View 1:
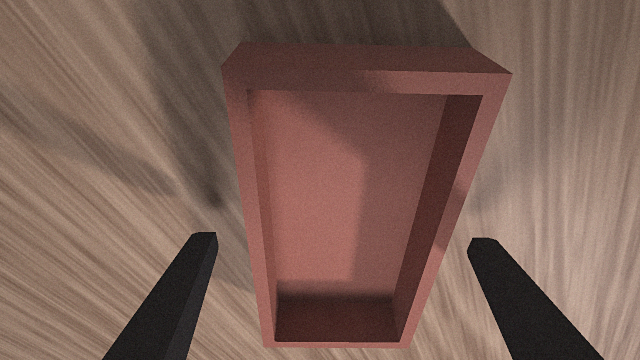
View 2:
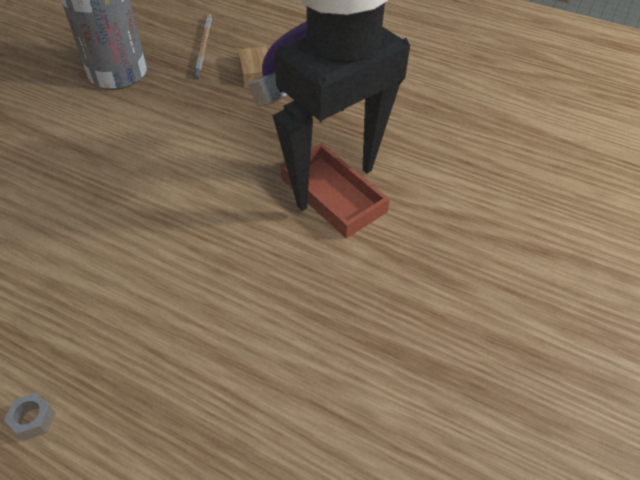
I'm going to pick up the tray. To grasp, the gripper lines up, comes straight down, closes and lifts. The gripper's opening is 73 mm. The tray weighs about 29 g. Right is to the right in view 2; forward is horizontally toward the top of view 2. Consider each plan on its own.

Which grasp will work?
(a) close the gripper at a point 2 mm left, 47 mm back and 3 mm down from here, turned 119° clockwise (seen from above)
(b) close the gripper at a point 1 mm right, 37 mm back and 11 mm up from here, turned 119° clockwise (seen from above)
(a)

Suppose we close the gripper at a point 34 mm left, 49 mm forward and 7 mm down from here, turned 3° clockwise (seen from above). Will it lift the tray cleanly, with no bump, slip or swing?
No

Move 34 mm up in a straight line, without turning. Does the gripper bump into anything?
No

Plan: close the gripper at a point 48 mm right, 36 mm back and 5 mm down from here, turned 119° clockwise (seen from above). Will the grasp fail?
Yes

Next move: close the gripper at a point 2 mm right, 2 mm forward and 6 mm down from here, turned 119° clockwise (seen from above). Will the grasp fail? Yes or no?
Yes

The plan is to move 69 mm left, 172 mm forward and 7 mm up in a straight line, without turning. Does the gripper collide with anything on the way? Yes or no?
Yes
